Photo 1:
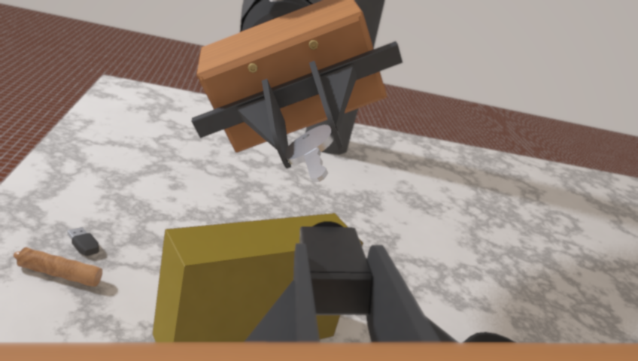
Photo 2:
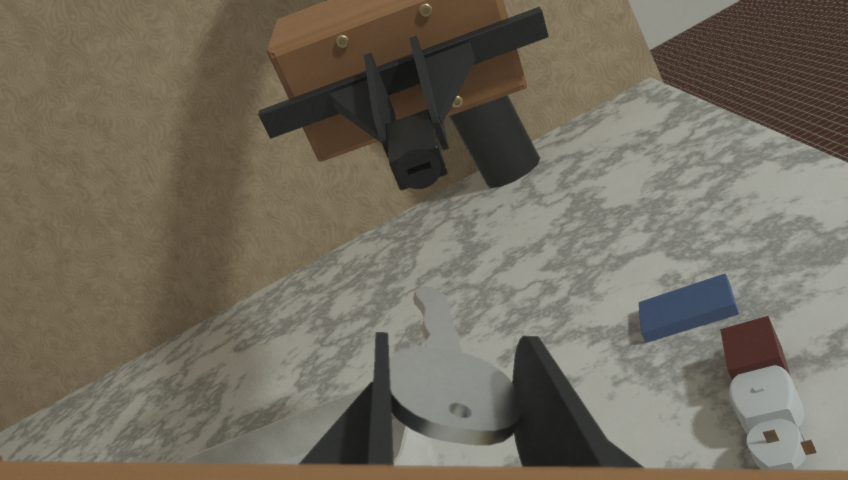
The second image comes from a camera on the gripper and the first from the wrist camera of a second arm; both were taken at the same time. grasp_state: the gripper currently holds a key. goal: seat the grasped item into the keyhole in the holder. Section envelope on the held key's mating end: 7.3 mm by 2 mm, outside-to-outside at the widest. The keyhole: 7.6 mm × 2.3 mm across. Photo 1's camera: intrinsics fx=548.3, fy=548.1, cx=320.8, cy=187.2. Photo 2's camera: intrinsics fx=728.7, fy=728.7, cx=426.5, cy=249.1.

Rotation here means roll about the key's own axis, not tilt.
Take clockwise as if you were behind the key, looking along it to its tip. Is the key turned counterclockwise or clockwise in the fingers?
clockwise
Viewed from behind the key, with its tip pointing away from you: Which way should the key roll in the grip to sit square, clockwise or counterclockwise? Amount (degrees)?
10° counterclockwise
